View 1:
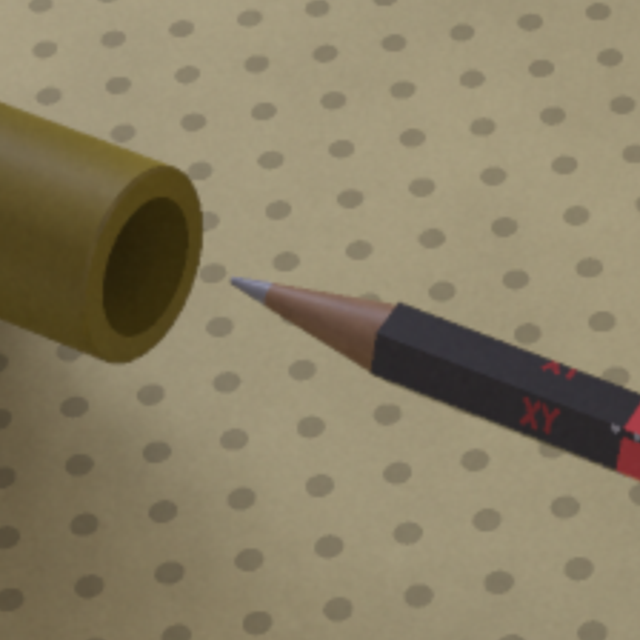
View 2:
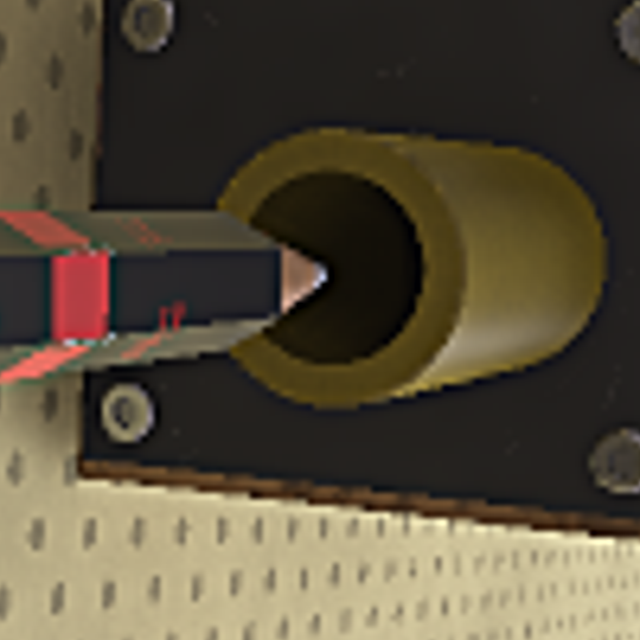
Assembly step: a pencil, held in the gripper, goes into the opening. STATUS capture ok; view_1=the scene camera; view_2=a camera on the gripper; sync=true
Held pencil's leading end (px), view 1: (232, 280)
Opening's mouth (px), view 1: (146, 267)
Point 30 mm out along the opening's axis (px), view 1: (392, 363)
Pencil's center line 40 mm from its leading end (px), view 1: (576, 413)
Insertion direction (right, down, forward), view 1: [-0.88, -0.38, 0.28]
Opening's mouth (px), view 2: (329, 267)
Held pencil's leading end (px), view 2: (321, 274)
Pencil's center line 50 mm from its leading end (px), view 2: (15, 295)
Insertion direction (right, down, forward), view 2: [0.42, 0.01, 0.91]
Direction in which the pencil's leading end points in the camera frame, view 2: [0.42, 0.01, 0.91]
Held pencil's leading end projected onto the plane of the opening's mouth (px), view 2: (369, 271)
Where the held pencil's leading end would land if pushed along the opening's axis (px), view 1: (140, 244)
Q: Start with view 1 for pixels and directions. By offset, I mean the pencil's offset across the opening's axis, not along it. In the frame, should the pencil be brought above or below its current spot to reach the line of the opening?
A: Below
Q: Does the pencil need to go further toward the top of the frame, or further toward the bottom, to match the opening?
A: Further toward the bottom
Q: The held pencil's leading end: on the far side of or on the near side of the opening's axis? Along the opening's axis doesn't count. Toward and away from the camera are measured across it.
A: Near side
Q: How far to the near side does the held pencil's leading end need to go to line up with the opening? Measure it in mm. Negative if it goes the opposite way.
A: -2.6
